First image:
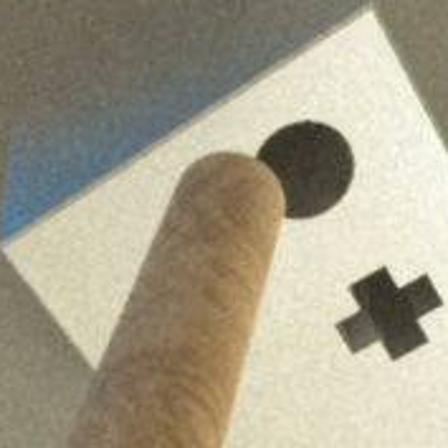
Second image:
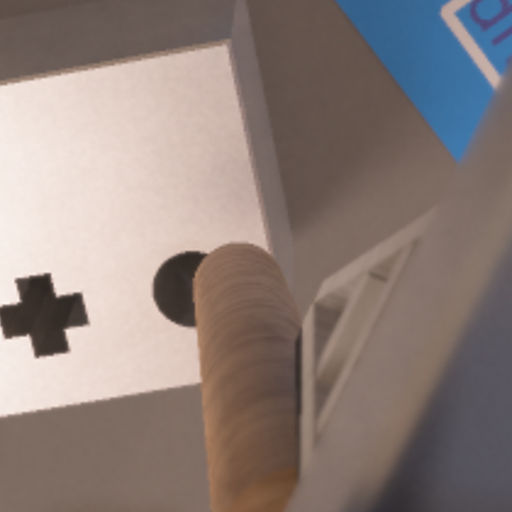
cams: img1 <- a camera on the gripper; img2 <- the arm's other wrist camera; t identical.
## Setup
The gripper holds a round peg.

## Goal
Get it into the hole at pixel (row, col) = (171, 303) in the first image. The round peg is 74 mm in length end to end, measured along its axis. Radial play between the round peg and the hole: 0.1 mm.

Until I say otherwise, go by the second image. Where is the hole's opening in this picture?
[193, 289]
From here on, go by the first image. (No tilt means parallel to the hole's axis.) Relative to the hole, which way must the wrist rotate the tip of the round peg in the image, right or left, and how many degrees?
Left, 12 degrees
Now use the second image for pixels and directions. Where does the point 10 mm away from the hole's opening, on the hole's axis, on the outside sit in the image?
[188, 324]
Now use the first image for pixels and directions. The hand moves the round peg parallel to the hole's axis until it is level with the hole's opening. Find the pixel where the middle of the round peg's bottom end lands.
[218, 143]
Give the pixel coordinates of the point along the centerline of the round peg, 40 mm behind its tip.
[151, 426]
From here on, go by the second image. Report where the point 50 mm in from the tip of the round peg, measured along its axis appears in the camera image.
[273, 424]
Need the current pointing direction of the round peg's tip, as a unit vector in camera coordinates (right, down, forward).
[-0.08, -0.06, 0.99]
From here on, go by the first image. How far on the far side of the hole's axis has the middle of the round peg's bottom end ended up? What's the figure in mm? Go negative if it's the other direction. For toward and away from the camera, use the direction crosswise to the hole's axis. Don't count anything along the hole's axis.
-5.6
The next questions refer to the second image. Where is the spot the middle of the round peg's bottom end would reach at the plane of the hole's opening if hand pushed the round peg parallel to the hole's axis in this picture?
[241, 239]
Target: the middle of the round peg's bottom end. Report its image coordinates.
[238, 284]
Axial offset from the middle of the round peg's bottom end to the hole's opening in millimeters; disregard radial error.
14.1 mm
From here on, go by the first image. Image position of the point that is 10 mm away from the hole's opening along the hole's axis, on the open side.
[315, 211]
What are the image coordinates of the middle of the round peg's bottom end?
[230, 200]
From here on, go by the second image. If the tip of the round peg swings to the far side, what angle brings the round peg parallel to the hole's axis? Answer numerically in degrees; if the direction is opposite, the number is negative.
-12
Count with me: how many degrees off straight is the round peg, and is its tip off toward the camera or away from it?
12 degrees, away from the camera.
